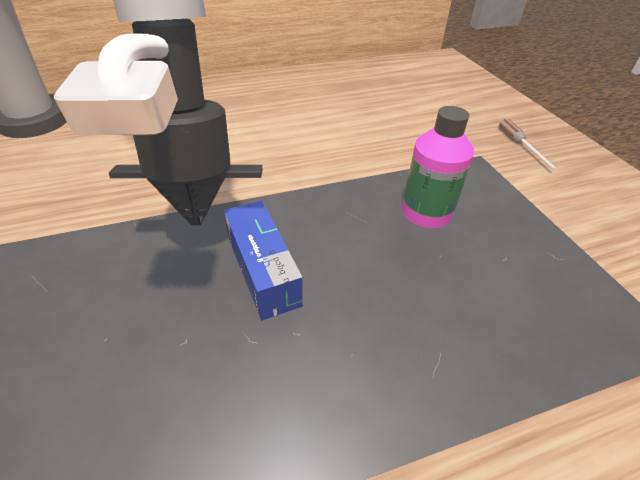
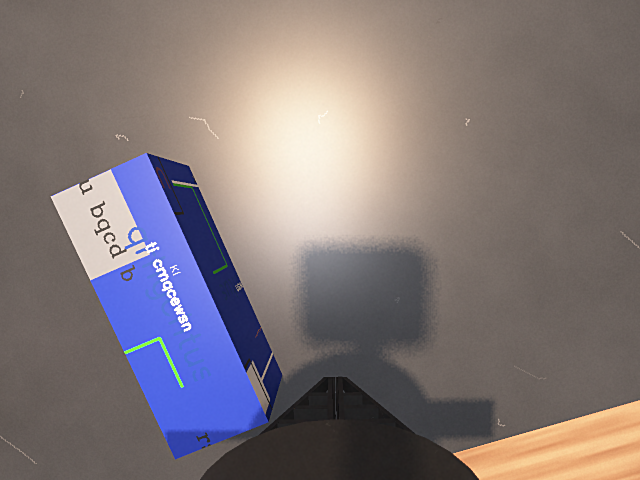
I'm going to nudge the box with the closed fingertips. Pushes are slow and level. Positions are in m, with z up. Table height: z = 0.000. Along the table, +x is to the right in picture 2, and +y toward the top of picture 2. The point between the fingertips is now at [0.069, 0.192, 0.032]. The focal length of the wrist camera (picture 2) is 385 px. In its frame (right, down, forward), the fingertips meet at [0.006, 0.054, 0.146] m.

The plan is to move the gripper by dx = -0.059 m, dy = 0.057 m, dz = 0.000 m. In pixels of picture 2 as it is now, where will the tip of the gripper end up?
[176, 232]

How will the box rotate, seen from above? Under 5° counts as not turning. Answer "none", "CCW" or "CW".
CCW
